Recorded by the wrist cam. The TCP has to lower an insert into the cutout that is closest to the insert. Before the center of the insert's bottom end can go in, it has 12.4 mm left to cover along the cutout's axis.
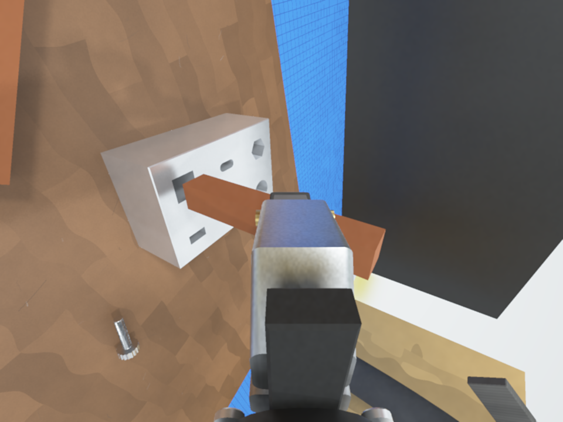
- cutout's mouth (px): [185, 187]
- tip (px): [195, 191]
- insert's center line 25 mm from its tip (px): [231, 203]
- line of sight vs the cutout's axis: 42°
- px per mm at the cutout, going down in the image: 1.7
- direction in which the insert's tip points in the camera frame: [-0.85, -0.28, 0.44]
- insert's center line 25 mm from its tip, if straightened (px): [231, 202]
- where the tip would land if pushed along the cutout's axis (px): [180, 186]
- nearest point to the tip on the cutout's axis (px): [200, 192]
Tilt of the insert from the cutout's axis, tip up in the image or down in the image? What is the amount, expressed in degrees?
1° up
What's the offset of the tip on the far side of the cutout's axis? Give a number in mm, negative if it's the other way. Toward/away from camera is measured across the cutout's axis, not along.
-4
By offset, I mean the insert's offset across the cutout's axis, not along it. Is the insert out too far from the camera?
No
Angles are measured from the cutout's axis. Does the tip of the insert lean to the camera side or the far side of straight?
It leans to the camera side, by 2°.
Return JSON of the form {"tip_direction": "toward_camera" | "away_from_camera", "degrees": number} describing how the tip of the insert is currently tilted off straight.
{"tip_direction": "toward_camera", "degrees": 2}
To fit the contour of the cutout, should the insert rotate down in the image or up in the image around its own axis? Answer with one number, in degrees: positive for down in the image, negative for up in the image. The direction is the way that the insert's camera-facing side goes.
1
